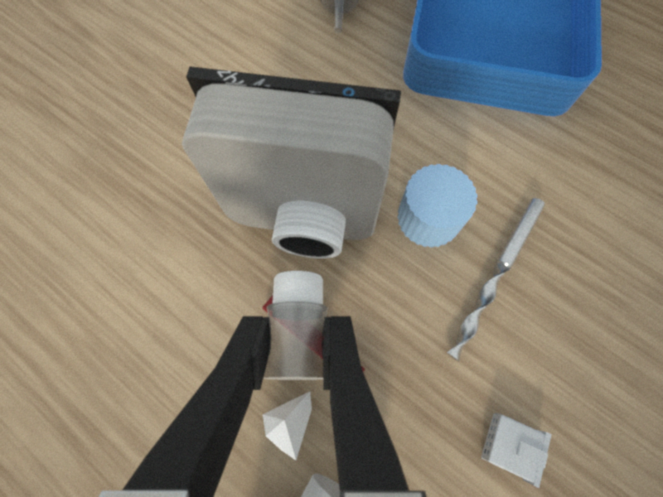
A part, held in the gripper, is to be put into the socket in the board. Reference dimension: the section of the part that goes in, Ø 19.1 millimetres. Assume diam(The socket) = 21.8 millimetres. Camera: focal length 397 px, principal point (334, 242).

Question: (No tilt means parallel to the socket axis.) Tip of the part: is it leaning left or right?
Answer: Left.

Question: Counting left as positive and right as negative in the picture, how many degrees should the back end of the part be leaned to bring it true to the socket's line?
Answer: 8°

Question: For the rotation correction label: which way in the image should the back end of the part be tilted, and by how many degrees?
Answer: Left, 8°

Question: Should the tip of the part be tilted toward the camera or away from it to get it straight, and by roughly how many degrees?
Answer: Toward the camera, 2°

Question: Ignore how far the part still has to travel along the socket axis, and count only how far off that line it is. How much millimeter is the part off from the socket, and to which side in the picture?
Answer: 0.9 mm to the left

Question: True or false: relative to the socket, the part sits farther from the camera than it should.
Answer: True

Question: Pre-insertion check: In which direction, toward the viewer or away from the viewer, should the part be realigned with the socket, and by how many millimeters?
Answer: Toward the viewer, 6.2 mm

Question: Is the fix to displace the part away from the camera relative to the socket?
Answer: No
